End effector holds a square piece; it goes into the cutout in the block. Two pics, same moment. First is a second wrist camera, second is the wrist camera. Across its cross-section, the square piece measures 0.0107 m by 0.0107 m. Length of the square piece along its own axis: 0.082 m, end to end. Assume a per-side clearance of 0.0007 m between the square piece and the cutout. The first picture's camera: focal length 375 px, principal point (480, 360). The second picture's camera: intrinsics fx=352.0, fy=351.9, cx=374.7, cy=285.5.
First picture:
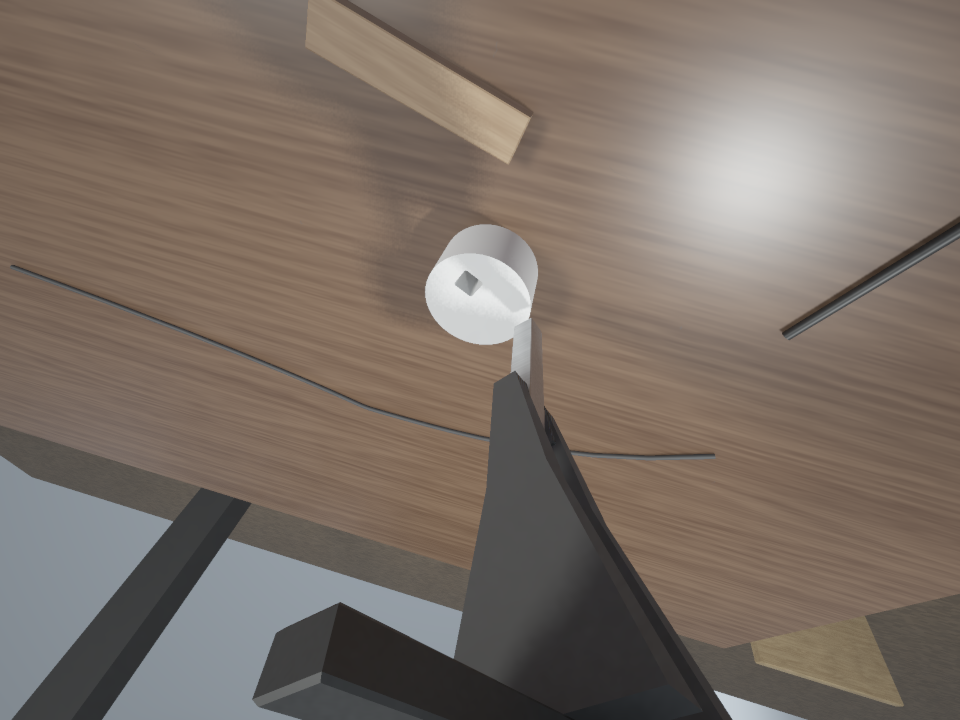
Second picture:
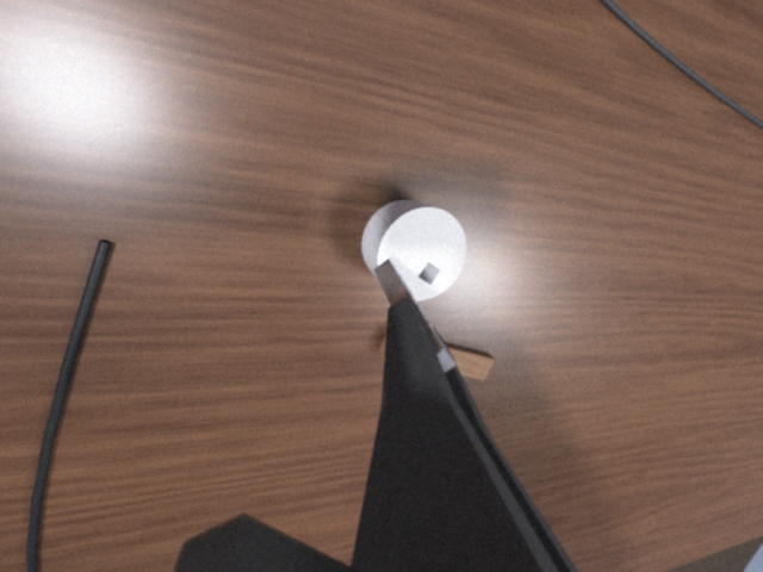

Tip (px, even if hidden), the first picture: (528, 329)
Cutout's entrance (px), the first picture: (468, 283)
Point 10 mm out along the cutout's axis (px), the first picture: (463, 293)
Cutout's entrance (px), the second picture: (429, 273)
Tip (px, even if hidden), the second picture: (385, 269)
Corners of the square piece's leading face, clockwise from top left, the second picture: (374, 269), (388, 258), (397, 270), (383, 280)
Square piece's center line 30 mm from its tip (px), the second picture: (400, 295)
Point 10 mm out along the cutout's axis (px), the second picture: (436, 278)
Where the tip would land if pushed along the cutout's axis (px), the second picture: (376, 261)
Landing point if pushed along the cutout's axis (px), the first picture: (531, 310)

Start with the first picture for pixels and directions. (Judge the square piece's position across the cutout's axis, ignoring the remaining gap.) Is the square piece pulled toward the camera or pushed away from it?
pushed

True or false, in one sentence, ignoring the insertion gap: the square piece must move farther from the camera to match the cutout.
False, it must not move farther from the camera.

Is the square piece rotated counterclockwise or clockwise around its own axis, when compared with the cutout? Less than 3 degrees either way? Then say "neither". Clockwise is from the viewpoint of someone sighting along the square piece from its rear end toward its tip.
Clockwise

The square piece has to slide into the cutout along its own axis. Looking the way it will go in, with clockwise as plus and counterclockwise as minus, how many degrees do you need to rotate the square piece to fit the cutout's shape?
-17°

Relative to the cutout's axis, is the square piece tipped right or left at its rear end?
Right

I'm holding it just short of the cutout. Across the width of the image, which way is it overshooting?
To the right.

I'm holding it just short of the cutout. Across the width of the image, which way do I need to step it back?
To the left.

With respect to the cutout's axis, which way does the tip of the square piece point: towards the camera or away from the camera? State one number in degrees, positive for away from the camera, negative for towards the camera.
+8

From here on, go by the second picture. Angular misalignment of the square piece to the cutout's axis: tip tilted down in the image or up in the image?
Up

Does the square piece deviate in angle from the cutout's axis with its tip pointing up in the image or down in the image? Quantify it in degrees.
Up, 7 degrees
